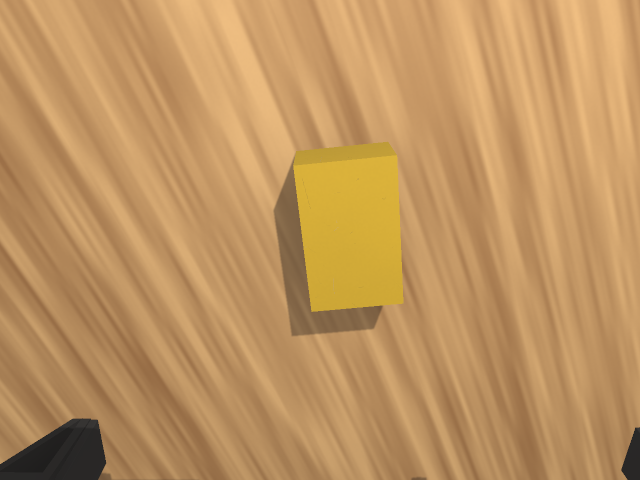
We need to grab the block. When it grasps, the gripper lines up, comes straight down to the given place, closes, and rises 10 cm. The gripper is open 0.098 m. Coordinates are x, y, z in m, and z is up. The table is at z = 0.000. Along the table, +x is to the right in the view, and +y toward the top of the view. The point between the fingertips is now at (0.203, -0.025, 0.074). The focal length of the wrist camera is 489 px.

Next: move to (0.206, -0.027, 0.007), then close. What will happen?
It's held firmly, and lifts cleanly.

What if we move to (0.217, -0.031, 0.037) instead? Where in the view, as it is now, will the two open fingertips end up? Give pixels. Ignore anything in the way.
(215, 350) and (590, 356)

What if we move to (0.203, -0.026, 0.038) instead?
(161, 335) and (544, 341)

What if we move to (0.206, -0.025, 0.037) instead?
(174, 331) and (555, 337)
